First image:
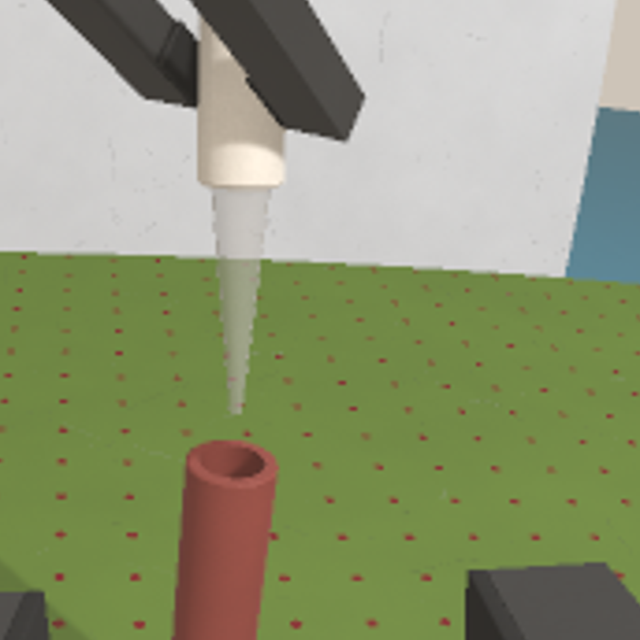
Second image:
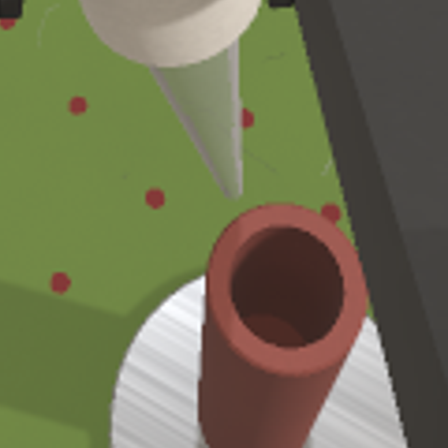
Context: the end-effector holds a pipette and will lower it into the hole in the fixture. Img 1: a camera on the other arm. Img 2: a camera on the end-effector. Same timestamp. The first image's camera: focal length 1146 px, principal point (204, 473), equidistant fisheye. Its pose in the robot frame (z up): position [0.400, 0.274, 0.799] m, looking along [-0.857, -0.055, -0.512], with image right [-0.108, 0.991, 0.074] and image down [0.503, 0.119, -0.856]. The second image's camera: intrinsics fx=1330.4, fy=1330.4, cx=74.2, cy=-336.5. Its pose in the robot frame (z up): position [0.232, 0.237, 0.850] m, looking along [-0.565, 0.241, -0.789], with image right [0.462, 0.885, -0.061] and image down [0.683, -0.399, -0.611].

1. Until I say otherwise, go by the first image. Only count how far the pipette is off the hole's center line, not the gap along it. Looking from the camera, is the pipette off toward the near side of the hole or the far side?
Far side
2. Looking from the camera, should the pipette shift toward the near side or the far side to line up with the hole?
Near side
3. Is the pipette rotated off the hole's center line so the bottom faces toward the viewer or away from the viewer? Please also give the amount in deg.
9° toward
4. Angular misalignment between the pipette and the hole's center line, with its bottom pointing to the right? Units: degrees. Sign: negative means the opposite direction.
+4
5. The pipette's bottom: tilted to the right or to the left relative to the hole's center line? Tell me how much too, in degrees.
4° right
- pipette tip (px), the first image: (235, 413)
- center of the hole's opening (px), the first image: (232, 461)
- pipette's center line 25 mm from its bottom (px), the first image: (238, 292)
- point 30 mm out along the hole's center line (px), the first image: (246, 321)
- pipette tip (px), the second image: (232, 189)
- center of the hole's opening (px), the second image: (286, 285)
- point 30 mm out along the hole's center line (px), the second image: (306, 209)
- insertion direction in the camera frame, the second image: [0.06, 0.61, 0.79]
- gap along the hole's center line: 5.1 mm
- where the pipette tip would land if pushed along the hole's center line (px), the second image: (231, 202)
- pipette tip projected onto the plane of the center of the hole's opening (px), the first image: (233, 435)
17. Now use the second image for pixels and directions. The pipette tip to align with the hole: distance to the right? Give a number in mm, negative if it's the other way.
+5.6
